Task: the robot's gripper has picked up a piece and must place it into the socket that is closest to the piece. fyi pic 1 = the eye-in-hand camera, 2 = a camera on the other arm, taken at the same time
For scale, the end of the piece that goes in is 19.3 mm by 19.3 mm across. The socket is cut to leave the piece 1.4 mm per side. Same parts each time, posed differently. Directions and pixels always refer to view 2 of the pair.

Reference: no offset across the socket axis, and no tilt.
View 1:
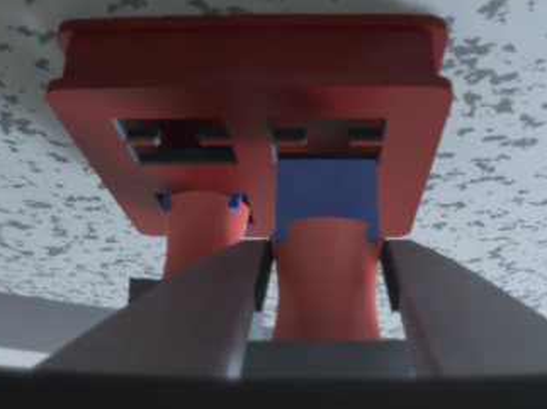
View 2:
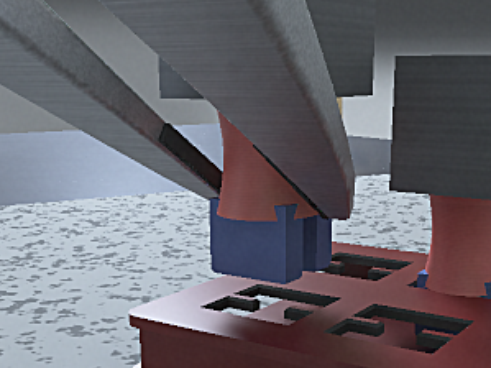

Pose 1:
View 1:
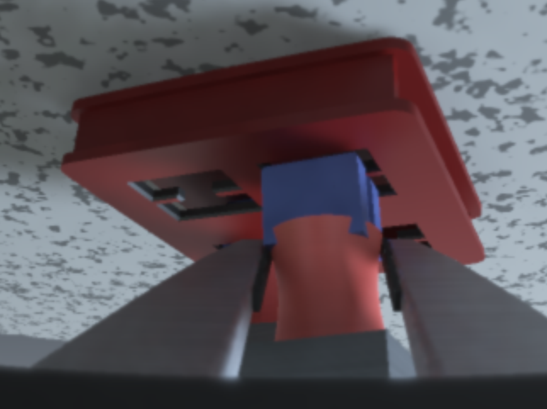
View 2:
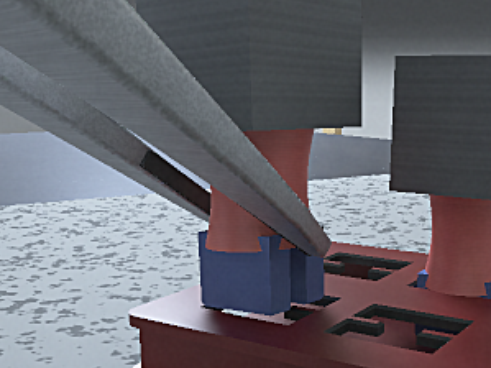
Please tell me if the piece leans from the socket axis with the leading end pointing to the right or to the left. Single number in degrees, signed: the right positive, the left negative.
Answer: 2
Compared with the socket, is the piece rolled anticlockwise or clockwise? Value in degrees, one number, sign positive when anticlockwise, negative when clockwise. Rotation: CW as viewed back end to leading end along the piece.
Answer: -4
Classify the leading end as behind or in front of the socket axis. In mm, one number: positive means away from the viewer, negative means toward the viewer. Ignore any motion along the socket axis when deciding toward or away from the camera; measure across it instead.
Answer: -3
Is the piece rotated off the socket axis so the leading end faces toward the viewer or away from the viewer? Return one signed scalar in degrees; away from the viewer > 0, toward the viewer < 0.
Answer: -4
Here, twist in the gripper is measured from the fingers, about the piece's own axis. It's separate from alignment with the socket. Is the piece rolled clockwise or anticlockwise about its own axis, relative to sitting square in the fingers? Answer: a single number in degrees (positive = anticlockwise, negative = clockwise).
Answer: 15

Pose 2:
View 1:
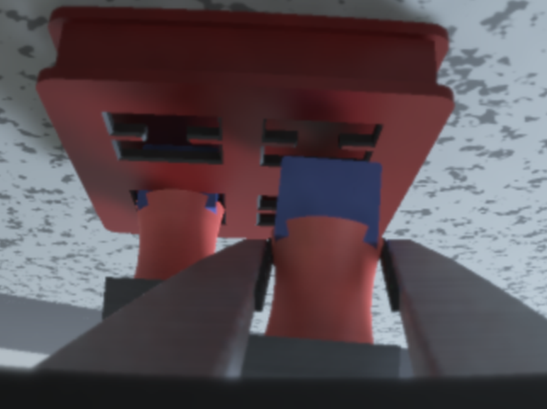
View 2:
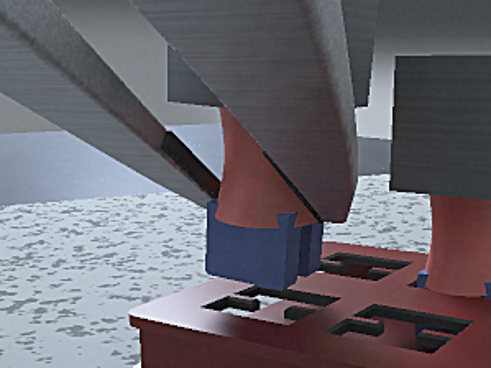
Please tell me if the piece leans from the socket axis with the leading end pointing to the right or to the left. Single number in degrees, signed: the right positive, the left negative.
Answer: -4
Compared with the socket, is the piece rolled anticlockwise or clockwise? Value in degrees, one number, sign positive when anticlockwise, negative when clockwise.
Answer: 6
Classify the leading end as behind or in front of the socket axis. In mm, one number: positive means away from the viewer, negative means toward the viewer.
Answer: 3
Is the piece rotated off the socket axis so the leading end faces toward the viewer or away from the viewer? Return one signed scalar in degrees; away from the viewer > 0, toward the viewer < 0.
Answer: 2
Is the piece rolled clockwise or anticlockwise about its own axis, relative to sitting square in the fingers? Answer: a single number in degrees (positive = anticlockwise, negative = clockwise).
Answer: 0
